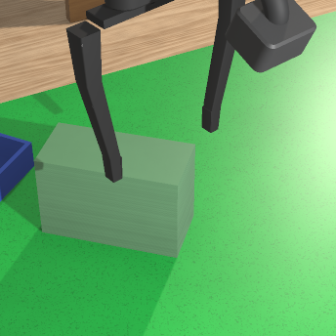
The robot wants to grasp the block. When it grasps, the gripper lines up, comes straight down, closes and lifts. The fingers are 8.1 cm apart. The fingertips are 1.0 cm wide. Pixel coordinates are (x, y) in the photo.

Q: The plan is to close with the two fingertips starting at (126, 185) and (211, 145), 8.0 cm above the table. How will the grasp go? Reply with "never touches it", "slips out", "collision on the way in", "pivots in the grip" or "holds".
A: never touches it
